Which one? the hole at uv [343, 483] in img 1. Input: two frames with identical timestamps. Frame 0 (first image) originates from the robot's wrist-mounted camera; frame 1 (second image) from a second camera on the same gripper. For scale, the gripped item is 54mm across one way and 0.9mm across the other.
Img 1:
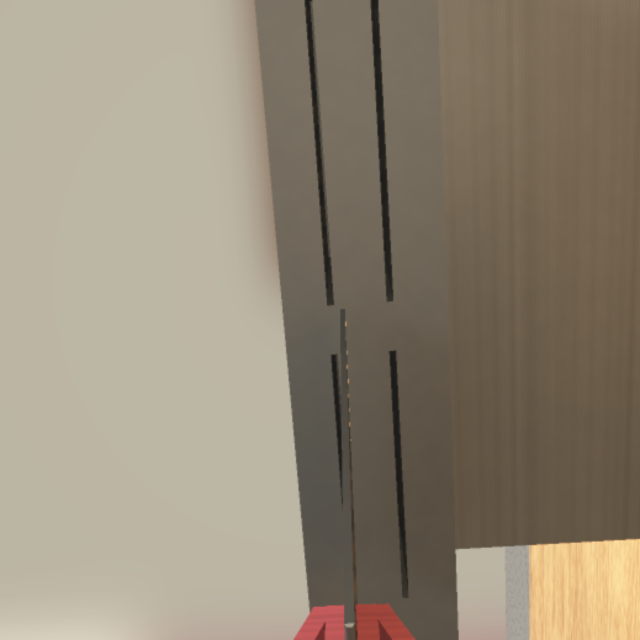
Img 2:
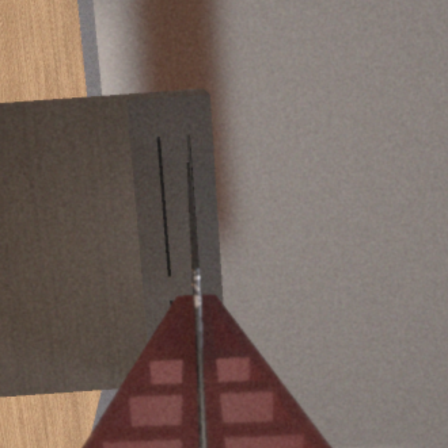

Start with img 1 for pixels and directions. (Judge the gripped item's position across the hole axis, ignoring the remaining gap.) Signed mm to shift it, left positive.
1.1 mm
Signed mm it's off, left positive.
-1.1 mm
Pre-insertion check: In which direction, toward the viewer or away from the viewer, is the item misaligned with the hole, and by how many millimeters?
Toward the viewer, 9.7 mm
